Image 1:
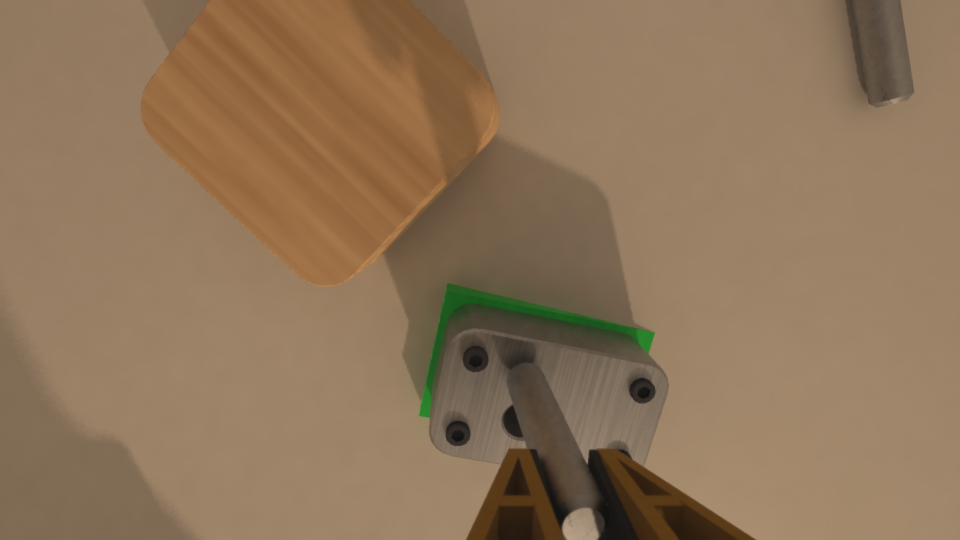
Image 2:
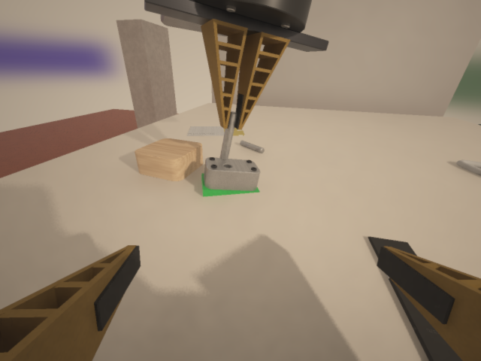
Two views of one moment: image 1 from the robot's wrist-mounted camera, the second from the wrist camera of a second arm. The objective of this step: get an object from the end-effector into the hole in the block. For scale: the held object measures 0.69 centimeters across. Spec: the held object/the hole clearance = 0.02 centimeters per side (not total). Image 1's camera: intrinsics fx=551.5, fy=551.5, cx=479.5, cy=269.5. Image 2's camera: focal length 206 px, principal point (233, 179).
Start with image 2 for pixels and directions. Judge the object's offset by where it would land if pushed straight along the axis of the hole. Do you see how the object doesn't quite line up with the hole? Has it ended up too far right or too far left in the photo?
It's ended up too far left.

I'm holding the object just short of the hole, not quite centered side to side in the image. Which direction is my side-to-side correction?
Rightward.

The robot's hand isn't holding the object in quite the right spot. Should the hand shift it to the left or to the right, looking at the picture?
It should shift it to the right.

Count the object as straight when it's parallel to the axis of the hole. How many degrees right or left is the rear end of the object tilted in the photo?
3° right.

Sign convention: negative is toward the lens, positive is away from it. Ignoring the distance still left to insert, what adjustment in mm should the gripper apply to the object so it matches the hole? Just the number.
-9

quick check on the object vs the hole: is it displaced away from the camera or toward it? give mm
away from the camera, 9 mm
